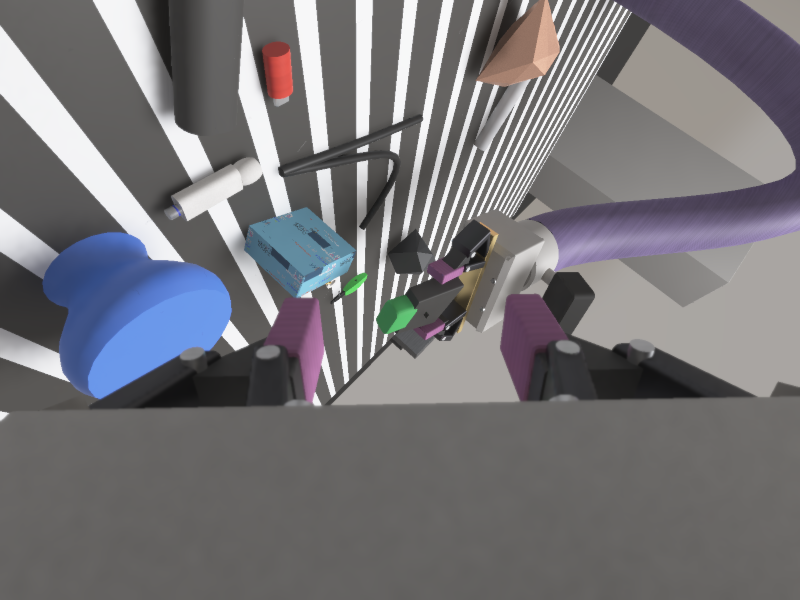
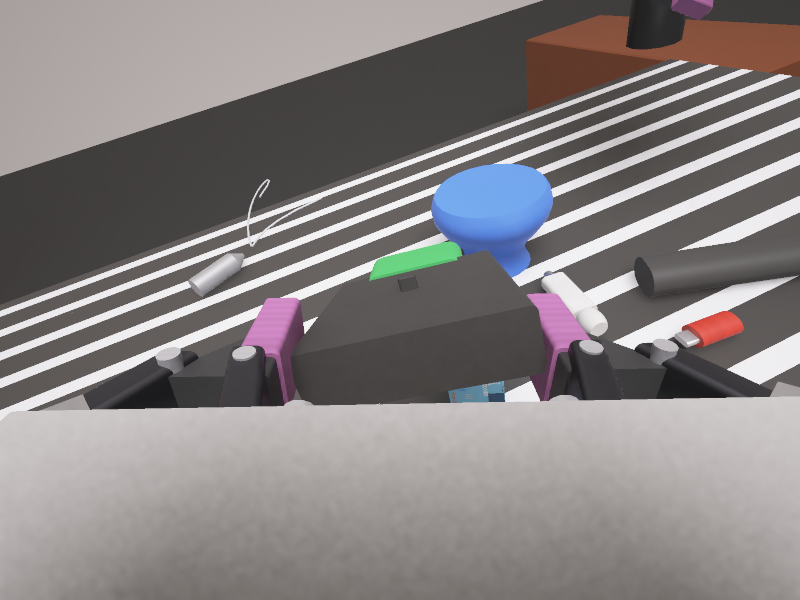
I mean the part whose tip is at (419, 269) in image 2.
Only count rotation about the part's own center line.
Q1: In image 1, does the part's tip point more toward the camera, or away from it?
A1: toward
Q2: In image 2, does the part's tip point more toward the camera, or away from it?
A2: away
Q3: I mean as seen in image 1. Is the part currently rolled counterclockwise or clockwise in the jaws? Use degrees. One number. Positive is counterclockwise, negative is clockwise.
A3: -14.9
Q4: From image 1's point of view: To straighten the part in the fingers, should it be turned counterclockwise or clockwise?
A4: counterclockwise
